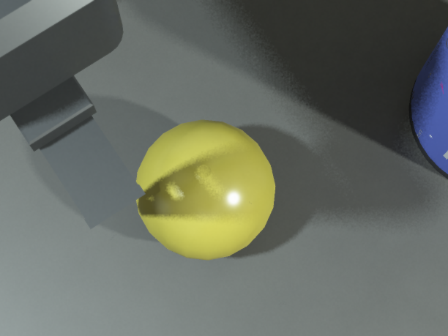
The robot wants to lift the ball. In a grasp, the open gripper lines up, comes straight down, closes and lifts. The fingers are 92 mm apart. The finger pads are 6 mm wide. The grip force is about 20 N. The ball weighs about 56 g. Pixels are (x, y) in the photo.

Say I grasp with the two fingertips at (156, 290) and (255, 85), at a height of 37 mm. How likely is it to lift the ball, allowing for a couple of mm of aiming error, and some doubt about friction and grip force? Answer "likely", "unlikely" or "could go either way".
could go either way
